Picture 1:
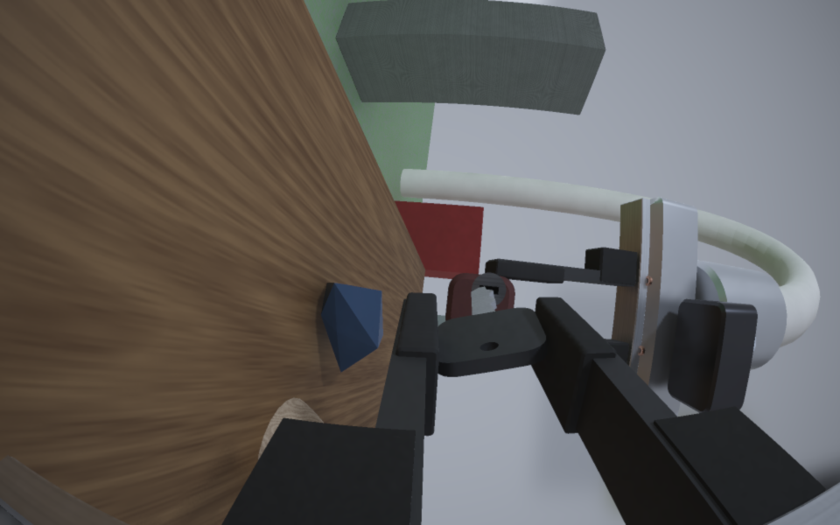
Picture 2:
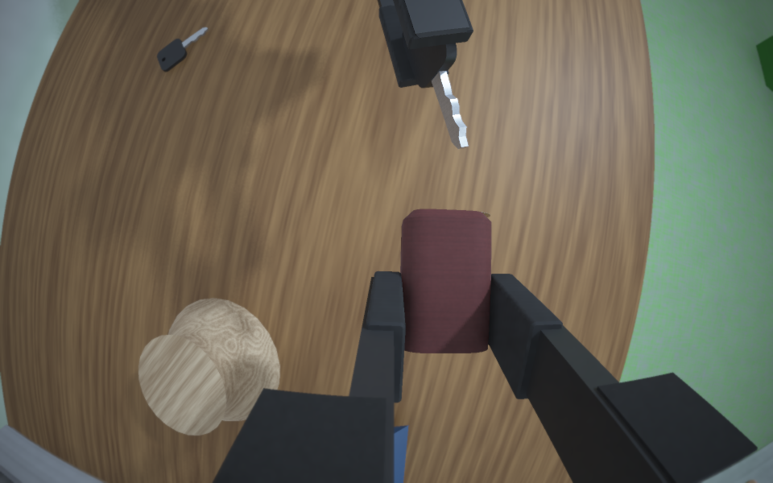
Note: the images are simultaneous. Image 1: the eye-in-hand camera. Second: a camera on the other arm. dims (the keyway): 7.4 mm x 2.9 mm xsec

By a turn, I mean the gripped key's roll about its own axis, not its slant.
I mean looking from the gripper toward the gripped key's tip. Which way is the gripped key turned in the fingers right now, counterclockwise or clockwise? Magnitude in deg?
counterclockwise, 14°

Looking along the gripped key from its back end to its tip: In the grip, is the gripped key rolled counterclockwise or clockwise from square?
counterclockwise

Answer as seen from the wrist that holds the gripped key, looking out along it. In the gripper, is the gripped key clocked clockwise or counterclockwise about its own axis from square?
counterclockwise

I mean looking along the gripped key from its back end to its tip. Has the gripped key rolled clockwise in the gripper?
no
